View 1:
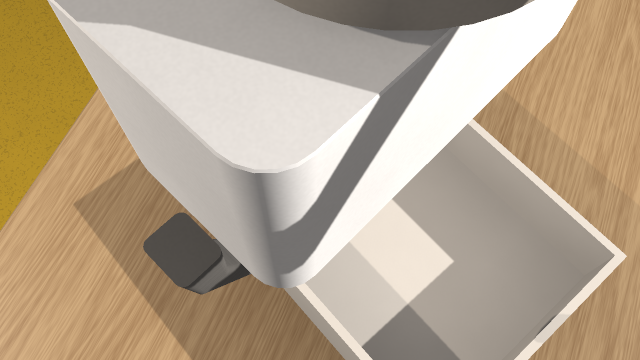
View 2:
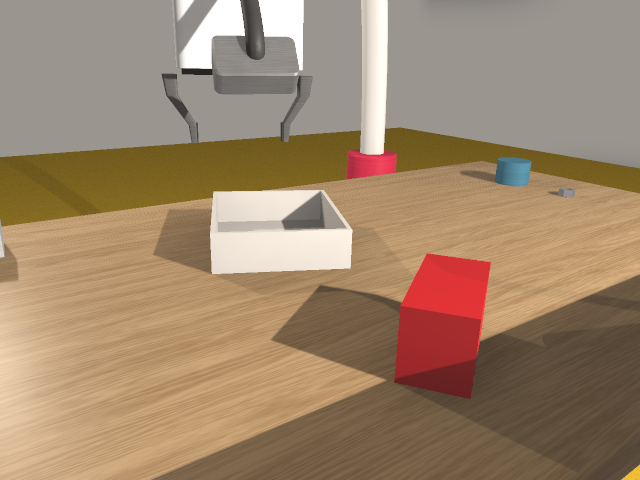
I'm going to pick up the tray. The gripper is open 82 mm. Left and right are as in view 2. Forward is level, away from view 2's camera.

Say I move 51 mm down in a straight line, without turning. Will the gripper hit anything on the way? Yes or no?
No
